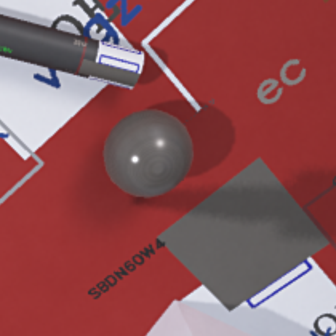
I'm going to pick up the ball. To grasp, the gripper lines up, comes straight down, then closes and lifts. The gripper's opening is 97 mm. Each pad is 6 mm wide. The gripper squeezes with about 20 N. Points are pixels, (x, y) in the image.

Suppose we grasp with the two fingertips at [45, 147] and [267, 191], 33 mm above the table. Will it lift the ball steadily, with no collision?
No.
